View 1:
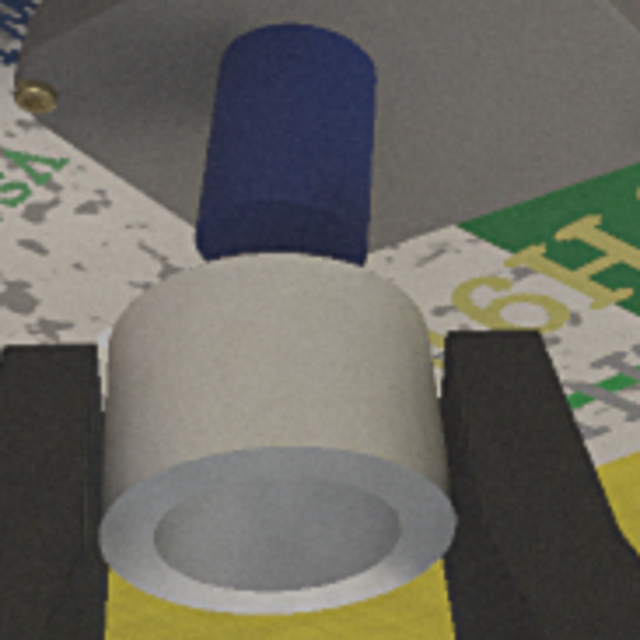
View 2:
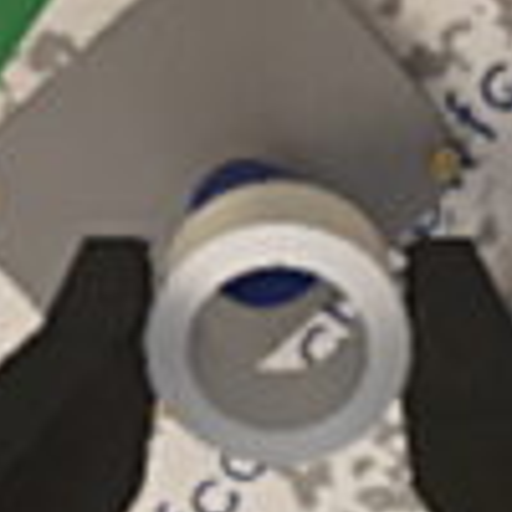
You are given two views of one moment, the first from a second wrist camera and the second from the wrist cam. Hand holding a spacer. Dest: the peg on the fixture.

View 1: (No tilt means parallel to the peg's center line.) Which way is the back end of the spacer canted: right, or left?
It's canted right.
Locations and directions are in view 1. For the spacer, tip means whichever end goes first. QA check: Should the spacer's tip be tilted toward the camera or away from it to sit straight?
The tip should be tilted 6° toward the camera.
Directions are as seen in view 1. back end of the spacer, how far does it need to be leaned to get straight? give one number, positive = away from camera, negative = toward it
+6°
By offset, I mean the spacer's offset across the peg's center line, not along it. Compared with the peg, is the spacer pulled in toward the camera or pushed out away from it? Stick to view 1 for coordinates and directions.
Pulled in
